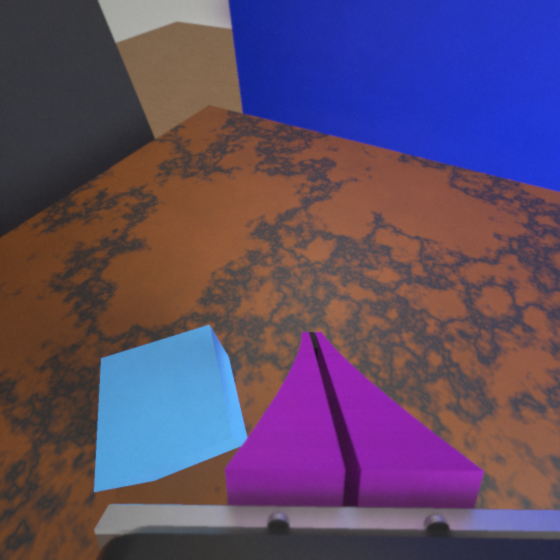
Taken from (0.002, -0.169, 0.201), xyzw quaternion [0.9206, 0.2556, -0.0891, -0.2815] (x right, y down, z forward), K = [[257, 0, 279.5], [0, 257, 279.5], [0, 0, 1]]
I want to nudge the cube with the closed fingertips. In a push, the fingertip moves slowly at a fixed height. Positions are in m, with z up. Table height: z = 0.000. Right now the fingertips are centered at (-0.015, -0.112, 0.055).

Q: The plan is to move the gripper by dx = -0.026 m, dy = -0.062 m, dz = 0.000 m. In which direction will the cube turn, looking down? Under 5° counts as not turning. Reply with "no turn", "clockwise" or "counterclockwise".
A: clockwise

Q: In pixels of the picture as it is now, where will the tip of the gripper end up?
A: (210, 414)

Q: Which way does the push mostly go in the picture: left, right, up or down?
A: left

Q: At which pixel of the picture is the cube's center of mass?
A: (181, 404)

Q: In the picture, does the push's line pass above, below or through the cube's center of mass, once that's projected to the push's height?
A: Below it

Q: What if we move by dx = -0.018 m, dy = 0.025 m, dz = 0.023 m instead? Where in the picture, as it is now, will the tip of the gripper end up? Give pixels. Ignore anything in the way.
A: (306, 275)

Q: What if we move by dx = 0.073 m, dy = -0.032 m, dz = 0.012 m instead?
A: (436, 481)
